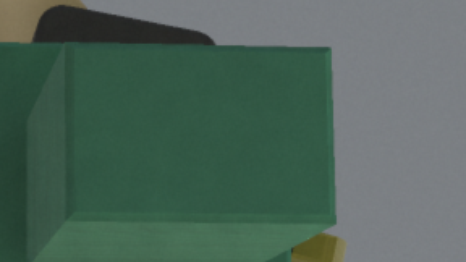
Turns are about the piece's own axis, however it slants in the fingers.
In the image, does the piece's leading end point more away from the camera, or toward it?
toward

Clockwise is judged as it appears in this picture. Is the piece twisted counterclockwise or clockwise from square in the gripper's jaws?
counterclockwise

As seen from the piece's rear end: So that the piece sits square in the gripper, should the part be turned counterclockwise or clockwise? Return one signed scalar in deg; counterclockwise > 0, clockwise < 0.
14

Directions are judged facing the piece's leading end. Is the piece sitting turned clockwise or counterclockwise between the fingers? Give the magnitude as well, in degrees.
14 deg counterclockwise
